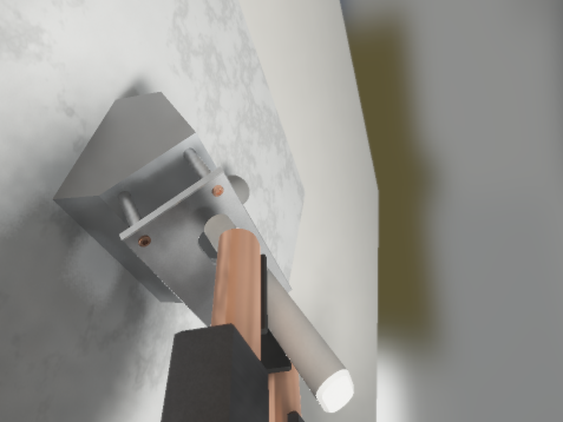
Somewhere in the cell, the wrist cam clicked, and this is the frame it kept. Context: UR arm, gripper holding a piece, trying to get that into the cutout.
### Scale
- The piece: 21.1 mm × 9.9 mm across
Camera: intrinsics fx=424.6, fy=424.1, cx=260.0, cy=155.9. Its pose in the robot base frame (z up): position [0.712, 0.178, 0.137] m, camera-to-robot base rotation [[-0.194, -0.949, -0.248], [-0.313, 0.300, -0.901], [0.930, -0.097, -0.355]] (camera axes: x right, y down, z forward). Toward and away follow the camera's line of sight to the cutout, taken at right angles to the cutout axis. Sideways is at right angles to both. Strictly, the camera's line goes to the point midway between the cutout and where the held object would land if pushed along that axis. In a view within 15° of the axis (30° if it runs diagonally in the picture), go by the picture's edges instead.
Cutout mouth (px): [217, 246]
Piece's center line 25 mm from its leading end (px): [256, 281]
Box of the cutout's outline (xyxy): [199, 227, 234, 264]
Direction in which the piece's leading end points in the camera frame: [-0.51, -0.49, 0.70]
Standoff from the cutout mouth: 8.1 mm
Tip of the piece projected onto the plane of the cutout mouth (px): [212, 219]
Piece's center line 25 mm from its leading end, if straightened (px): [254, 281]

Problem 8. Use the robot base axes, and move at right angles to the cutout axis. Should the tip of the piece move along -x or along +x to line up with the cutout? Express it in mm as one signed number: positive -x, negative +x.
13.6

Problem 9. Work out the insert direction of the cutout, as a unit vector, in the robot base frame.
[0.37, -0.65, -0.67]

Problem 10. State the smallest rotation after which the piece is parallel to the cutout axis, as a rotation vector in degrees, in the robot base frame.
[-2, 1, -2]

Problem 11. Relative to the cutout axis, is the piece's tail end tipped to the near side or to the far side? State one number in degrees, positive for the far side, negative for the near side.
2

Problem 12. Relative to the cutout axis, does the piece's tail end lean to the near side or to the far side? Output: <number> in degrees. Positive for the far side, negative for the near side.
2

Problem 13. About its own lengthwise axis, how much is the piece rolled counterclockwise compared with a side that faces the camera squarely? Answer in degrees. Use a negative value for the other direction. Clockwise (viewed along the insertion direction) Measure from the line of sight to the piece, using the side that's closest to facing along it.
-3

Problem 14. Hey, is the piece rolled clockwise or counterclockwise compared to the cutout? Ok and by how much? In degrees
2° clockwise

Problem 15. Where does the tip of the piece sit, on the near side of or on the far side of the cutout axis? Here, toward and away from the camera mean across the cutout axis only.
Near side

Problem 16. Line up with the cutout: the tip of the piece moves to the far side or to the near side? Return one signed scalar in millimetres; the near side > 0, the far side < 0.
-14.1
